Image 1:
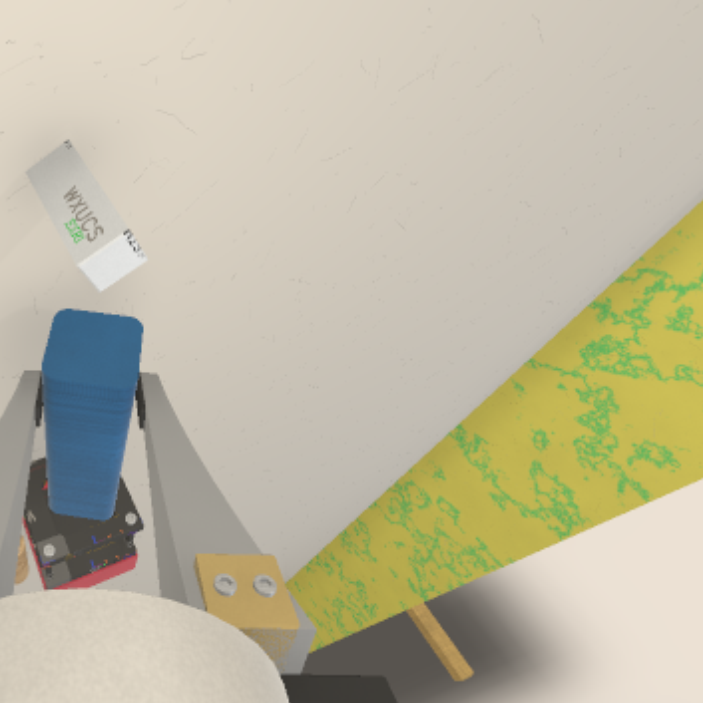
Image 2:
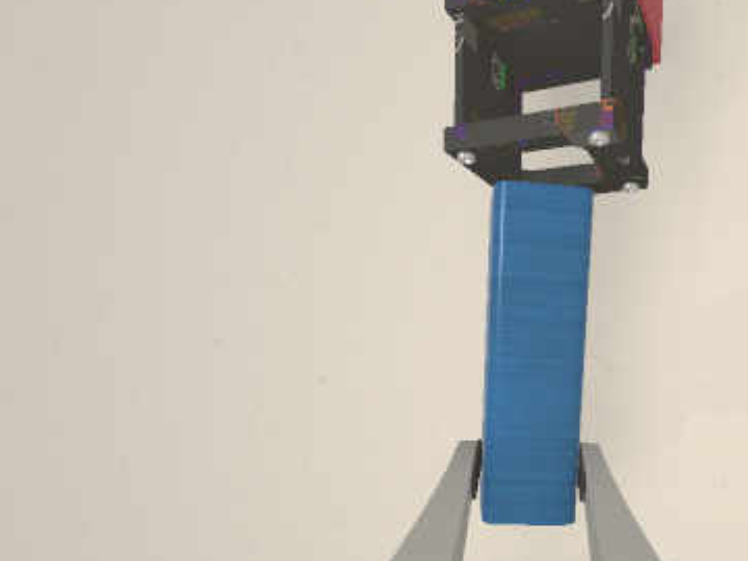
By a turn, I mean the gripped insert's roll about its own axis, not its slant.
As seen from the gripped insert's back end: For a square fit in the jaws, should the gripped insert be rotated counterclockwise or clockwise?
Counterclockwise

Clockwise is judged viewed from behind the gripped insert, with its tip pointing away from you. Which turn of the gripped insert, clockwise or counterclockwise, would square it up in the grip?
Counterclockwise

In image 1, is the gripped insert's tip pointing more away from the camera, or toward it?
Away

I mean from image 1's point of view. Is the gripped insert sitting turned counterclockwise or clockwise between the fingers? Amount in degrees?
7 degrees clockwise
